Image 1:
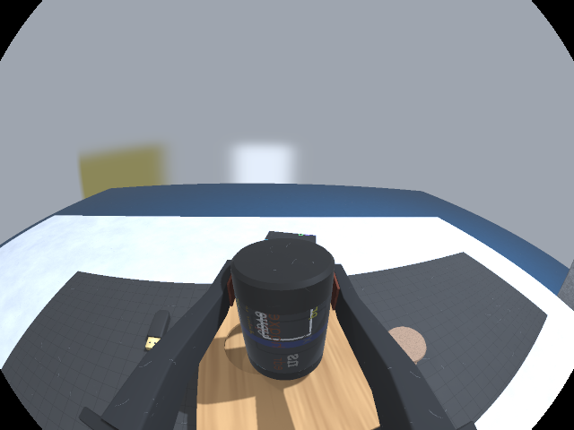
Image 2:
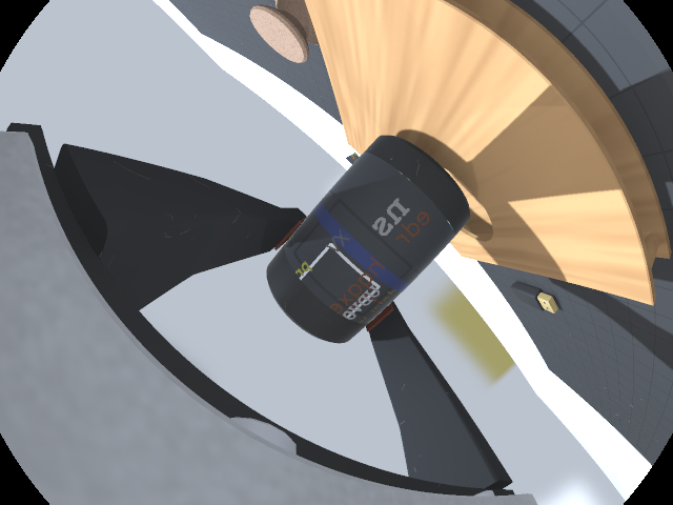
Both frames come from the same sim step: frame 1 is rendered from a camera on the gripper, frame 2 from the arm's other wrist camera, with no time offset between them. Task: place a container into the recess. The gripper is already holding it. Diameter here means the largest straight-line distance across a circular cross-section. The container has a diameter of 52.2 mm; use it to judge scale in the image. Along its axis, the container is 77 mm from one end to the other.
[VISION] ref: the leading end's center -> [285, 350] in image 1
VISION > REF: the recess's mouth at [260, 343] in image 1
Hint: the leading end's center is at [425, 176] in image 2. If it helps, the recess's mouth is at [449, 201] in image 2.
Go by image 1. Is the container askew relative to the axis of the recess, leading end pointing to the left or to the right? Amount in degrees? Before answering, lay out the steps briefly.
Leading end at [285, 350]
50 mm back along its center line: [283, 298]
If it were straight, that would be at [288, 302]
The difference has a component of 4.5 px to the left
At about 1.82 px/mm, that's 4.5 / 1.82 = 2.5 mm
Its rear end leans asin(2.5 / 50) = 3° that way, so its leading end points to the right
Answer: 3° right
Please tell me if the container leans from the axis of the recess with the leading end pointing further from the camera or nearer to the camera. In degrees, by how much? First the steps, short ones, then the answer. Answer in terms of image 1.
Leading end at [285, 350]
50 mm back along its center line: [283, 298]
If it were straight, that would be at [288, 302]
The difference has a component of 4.8 px further from the camera
At about 1.23 px/mm, that's 4.8 / 1.23 = 3.9 mm
Its rear end leans asin(3.9 / 50) = 4° that way, so its leading end points nearer to the camera
Answer: 4° nearer
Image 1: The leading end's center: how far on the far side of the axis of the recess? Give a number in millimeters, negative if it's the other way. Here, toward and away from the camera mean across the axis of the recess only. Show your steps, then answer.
Image 1: leading end at [285, 350], recess at [260, 343]
Image 2: leading end at [425, 176], recess at [449, 201]
Let g be the gap along the axis, d the offset away from image 1's camera, and s the offset to the right in image 1
s ≈ 18.0 mm
In image 1 it looks -6.9 mm out along the axis: 0.56 g + 0.82 d - 0.08 s = -6.9
In image 2 it looks -0.9 mm out along the axis: 0.94 g + 0.32 d - 0.09 s = -0.9
Solving: g = 4.0 mm, d = -9.4 mm
Answer: -9.4
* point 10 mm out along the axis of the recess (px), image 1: [259, 336]
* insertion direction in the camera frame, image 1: [-0.04, 0.94, 0.33]
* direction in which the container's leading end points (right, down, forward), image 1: [0.02, 0.97, 0.26]
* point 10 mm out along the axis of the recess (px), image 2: [436, 215]
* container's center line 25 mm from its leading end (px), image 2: [387, 218]
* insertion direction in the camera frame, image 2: [0.70, -0.70, -0.14]
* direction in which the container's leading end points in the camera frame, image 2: [0.66, -0.72, -0.22]
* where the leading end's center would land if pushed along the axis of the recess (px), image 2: [431, 170]
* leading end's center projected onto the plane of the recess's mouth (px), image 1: [285, 353]
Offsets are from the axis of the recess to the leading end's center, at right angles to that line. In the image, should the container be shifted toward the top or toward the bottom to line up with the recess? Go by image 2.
Toward the bottom
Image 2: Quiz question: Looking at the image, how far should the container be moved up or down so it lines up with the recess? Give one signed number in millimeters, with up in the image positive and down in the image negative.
-15.7 mm
